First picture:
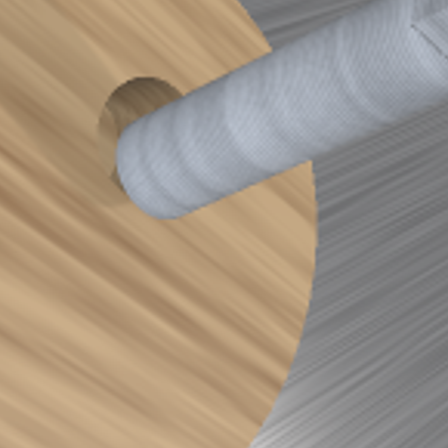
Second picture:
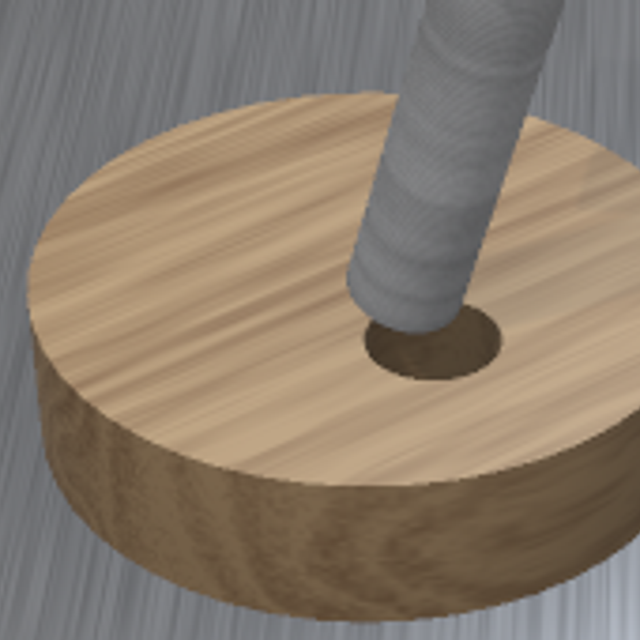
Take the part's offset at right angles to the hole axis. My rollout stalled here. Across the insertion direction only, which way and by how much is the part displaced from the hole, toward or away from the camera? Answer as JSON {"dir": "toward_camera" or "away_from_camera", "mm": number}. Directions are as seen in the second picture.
{"dir": "away_from_camera", "mm": 3.6}

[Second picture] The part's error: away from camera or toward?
Away from the camera.

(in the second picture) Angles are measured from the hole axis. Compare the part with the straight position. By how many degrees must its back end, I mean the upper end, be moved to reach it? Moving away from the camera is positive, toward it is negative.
+10°

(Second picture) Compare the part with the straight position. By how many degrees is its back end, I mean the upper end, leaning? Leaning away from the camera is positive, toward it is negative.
-10°

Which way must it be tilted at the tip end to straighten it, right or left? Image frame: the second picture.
right

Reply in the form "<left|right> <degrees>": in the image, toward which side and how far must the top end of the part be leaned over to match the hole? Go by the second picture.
left 13

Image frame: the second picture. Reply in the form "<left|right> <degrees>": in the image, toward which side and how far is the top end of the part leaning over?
right 13

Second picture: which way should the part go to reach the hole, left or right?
right
